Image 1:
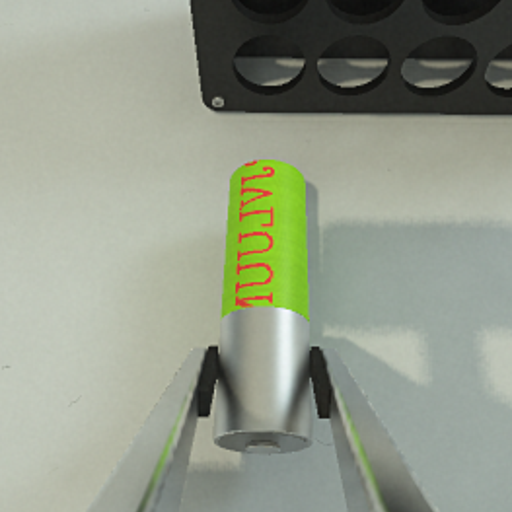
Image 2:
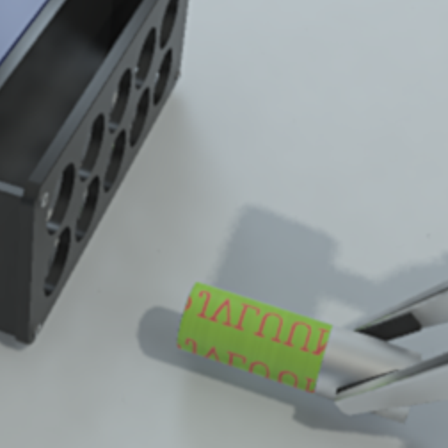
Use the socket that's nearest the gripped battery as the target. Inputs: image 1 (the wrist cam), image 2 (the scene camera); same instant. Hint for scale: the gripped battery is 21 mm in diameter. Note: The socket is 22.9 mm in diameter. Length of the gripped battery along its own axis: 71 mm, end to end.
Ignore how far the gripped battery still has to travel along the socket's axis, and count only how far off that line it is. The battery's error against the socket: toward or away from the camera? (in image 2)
Away
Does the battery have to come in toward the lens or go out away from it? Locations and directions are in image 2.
in
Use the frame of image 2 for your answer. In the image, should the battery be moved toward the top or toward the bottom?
Top
